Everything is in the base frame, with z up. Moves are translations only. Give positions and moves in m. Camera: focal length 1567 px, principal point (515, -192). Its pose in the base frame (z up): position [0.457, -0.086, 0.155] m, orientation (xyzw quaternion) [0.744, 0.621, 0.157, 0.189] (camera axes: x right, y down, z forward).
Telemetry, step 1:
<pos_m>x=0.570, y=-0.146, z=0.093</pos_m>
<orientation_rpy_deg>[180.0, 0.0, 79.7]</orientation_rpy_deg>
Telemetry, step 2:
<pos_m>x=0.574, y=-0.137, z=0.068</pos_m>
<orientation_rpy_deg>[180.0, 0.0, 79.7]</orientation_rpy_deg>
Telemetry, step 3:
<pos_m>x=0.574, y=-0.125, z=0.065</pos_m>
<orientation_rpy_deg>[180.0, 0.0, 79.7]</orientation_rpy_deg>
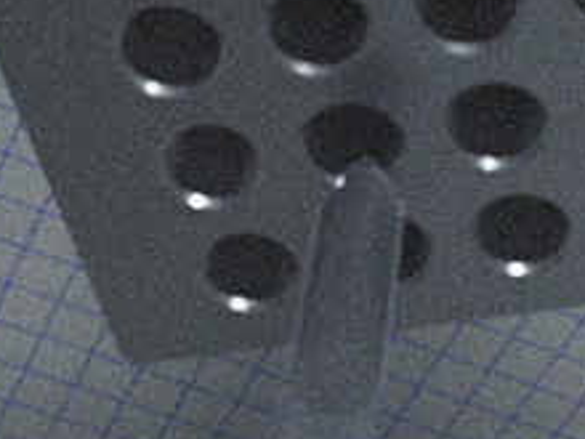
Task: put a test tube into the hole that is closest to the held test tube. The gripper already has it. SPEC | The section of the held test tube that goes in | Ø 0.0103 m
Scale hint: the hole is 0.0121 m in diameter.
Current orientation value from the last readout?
[180.0, 0.0, 79.7]

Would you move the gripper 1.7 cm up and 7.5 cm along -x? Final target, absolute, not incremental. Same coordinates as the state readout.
x=0.499, y=-0.125, z=0.082

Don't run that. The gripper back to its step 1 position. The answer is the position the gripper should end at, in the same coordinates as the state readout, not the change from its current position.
x=0.570, y=-0.146, z=0.093

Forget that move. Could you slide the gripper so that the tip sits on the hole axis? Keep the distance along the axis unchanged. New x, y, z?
x=0.573, y=-0.127, z=0.065
